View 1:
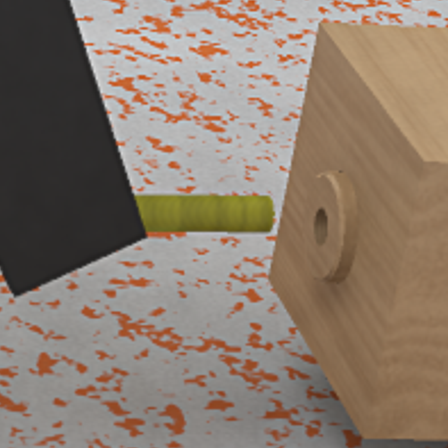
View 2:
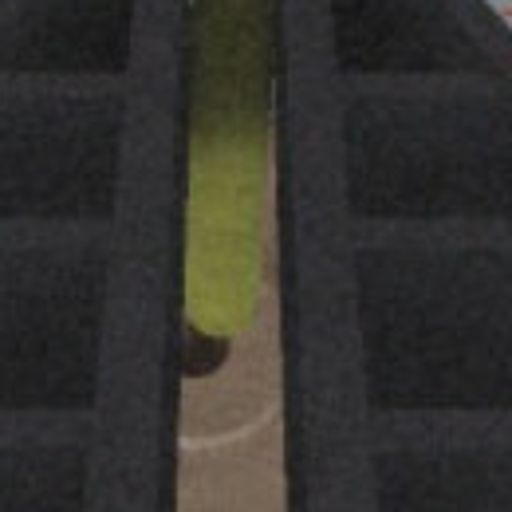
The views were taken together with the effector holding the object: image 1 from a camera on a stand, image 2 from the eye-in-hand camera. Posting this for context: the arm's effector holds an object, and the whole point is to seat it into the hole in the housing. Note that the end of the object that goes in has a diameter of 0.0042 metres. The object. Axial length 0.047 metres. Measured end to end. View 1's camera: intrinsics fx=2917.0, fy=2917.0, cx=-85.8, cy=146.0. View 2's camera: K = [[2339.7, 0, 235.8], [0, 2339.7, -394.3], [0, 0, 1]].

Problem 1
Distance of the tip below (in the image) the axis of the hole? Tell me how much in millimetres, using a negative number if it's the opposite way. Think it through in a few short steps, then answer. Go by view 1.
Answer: Tip at [268, 214], hole at [320, 227]
Gap along the axis ≈ 6.0 mm
Pushed straight in, it lands at [318, 215]
Its miss has a component of 11.5 px up in the image
Scale that way ≈ 8.84 px/mm
Offset = 11.5 / 8.84 = 1.3 mm
So: -1.3

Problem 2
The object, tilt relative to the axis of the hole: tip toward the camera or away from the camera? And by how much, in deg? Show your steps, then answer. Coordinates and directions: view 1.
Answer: If it were straight, the object would be seen about 71° from end-on
It's seen about 70° from end-on
Its back end leans 71 - 70 = 1° toward the camera, so its tip points away from the camera
So: away, 1°

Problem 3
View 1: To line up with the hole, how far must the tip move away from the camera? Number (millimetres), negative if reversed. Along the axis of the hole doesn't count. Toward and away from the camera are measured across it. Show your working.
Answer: View 1: tip at [268, 214], hole at [320, 227]
View 2: tip at [221, 302], hole at [193, 342]
Let g be the gap along the axis, d the offset away from view 1's camera, and s the offset downward in view 1
s ≈ -1.3 mm
In view 1 it looks 5.9 mm out along the axis: 0.94 g + 0.35 d = 5.9
In view 2 it looks 1.5 mm across the axis (right is positive): 0.88 d - 0.48 s = 1.5
Solving: g = 5.9 mm, d = 1.0 mm
So: -1.0
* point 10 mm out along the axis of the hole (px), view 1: [236, 224]
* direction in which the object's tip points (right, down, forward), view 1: [0.97, 0.01, 0.22]
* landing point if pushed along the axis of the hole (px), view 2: [218, 354]
